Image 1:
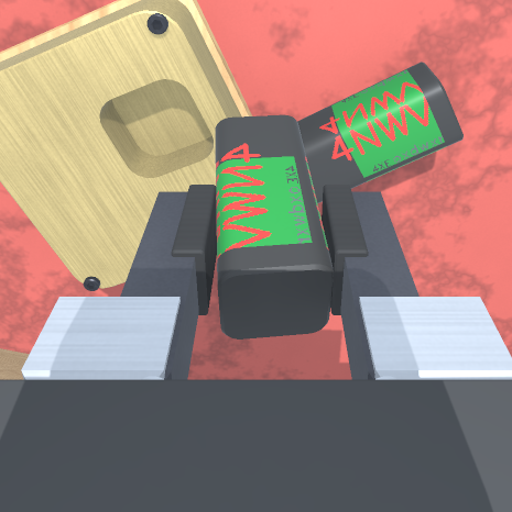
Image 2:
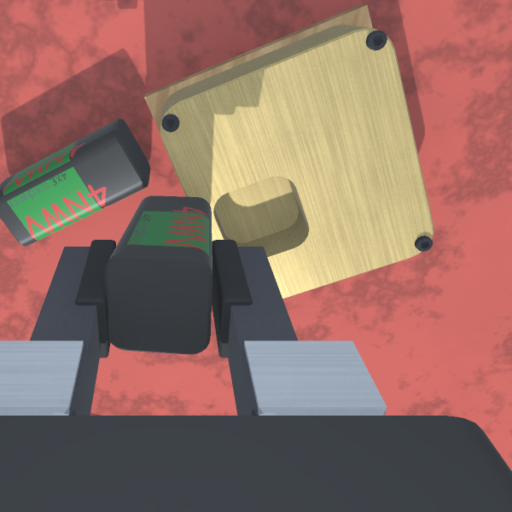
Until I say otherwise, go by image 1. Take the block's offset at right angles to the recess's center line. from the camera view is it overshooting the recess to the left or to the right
to the right
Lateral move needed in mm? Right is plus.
-32.5 mm
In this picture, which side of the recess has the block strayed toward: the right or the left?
It has strayed toward the right.
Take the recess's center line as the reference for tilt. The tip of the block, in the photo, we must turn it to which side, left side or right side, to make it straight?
right
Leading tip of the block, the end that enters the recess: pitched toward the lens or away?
Toward the lens
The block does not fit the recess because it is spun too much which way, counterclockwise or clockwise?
clockwise
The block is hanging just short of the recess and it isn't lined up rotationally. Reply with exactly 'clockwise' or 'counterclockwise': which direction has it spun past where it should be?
clockwise
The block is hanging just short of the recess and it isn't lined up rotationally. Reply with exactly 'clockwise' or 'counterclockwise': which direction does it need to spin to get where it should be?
counterclockwise
